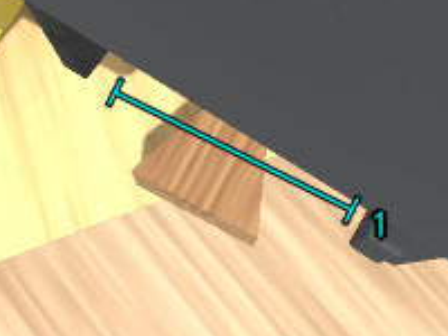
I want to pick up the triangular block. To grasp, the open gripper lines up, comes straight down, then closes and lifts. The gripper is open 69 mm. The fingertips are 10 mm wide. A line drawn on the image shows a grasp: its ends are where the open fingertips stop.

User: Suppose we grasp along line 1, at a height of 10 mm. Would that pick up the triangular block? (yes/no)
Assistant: yes
